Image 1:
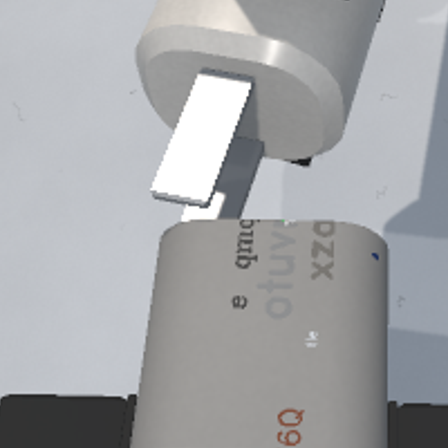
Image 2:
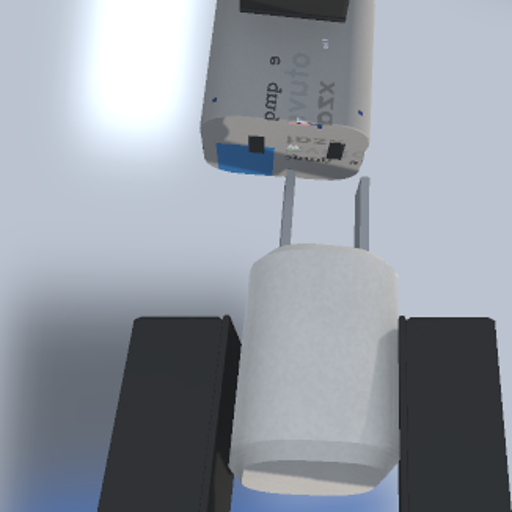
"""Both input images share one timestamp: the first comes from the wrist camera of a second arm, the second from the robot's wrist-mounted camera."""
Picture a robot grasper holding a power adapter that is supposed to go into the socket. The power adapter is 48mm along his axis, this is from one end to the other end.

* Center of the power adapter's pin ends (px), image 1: (187,232)
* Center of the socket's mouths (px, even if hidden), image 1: (294,270)
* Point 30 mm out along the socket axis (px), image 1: (306,65)
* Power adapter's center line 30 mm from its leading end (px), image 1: (263,32)
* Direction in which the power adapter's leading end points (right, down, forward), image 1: [-0.24, 0.78, -0.57]
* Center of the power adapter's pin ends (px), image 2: (326,181)
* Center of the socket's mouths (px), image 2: (296,148)
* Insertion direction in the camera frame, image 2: [0.03, -0.92, 0.40]
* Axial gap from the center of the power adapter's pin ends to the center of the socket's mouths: 1.1 mm
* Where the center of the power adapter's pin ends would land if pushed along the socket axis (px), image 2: (326,175)
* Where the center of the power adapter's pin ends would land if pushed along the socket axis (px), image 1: (186,241)
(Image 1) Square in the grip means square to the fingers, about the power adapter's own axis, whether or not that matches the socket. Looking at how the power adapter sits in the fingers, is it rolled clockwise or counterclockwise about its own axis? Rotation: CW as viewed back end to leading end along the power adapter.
Clockwise
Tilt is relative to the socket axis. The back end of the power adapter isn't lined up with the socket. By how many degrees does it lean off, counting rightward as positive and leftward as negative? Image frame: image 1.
+12°
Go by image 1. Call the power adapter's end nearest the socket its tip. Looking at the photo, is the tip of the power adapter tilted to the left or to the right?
To the left.
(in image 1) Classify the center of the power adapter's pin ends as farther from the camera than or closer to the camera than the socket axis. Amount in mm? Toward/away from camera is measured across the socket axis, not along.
Closer, 4.5 mm
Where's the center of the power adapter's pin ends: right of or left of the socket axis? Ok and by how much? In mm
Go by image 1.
Left, 12.3 mm
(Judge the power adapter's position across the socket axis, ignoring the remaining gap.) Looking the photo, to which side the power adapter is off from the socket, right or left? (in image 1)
Left
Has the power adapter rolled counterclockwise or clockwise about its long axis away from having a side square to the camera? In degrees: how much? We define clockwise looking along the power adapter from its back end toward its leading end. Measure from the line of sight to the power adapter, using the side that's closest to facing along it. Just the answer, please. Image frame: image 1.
Clockwise, 18°
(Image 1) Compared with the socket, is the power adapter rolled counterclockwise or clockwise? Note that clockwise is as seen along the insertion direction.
Clockwise
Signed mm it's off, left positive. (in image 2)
-5.4 mm
